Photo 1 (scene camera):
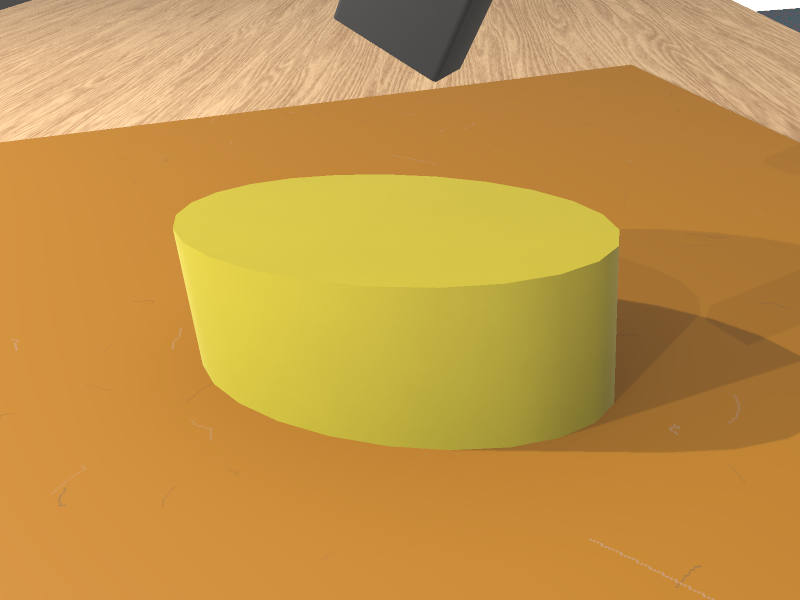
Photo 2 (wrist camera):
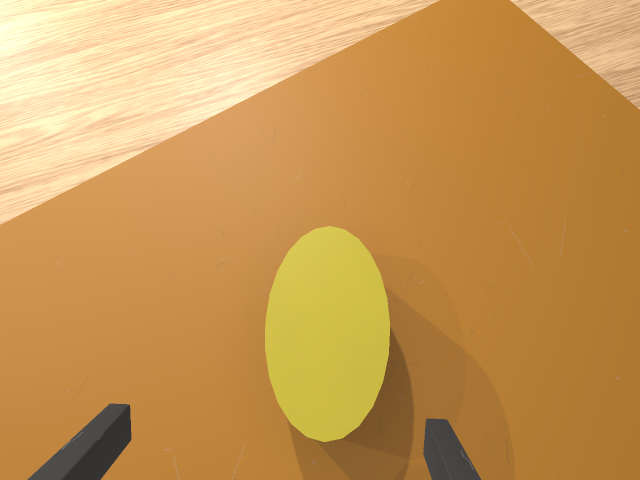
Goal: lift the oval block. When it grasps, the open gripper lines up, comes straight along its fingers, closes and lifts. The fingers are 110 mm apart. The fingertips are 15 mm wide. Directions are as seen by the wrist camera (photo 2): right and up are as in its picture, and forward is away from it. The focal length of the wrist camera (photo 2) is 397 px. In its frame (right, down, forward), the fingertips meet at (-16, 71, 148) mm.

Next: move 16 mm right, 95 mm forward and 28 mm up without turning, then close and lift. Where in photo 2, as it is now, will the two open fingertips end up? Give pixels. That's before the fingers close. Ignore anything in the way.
(230, 305) and (409, 313)

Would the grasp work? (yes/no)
yes
